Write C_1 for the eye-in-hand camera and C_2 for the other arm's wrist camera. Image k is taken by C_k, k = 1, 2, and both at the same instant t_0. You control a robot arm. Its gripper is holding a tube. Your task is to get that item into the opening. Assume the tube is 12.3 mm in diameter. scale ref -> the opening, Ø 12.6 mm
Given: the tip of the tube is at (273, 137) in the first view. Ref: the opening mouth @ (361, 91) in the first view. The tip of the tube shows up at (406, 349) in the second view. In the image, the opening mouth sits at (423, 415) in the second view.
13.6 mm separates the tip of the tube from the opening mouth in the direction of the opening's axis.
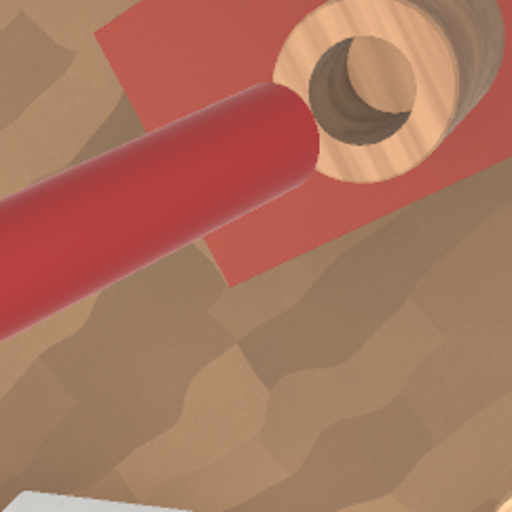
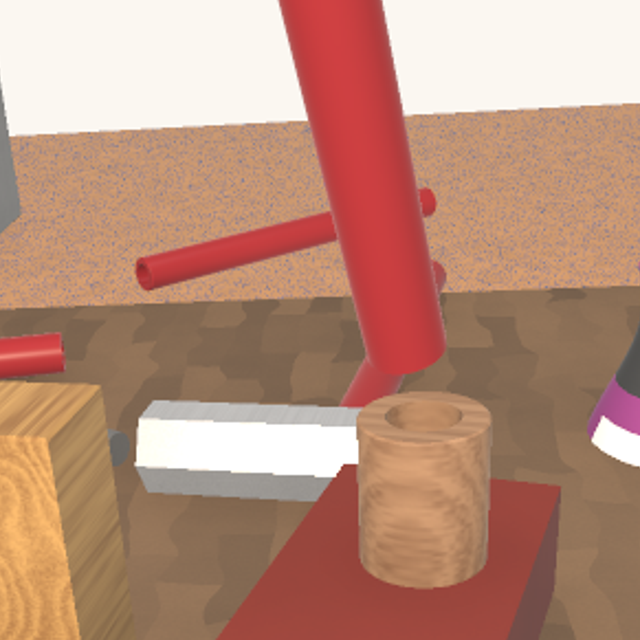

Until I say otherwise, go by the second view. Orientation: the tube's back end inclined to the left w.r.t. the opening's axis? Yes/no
yes
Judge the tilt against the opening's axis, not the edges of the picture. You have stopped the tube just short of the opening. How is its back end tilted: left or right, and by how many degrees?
Left, 10°
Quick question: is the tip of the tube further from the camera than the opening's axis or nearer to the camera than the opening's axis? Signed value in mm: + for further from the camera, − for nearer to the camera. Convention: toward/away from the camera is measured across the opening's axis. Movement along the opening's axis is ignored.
-5.7
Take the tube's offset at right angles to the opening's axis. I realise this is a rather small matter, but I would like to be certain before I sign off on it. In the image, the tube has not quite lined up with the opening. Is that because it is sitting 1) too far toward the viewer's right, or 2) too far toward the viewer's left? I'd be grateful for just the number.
2
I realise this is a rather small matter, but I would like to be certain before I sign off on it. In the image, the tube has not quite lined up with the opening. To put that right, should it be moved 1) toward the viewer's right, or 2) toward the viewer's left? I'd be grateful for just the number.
1
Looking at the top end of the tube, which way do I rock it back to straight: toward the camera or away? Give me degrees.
Away from the camera, 16°
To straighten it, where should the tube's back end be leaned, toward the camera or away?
It should be leaned away from the camera.
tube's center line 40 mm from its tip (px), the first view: (19, 261)
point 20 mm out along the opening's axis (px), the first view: (308, 134)
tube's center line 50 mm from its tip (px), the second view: (336, 28)
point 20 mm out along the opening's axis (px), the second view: (424, 296)
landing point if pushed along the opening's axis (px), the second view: (407, 430)
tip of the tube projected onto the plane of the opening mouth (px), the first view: (310, 108)
